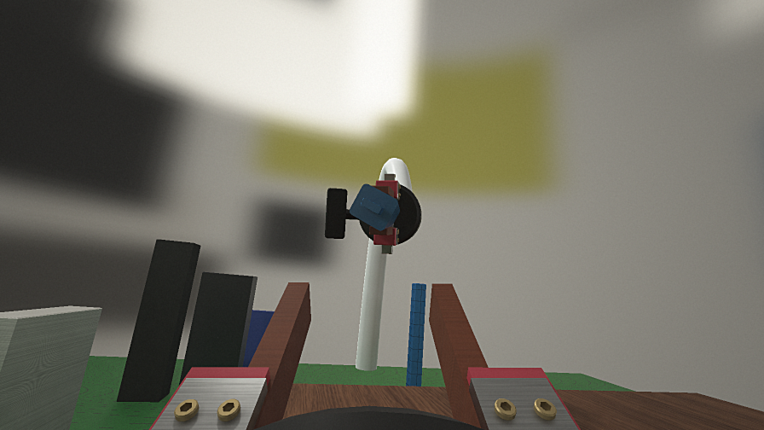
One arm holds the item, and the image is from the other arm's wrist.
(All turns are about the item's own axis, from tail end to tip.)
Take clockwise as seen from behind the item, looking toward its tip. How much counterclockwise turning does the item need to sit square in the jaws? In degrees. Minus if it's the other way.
-27

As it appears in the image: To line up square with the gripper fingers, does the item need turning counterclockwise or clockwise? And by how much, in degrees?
Counterclockwise, 27°

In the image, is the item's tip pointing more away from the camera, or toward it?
Toward

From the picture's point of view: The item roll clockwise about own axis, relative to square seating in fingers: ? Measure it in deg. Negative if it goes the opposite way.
+27

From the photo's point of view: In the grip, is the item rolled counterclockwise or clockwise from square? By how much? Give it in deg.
Clockwise, 27°
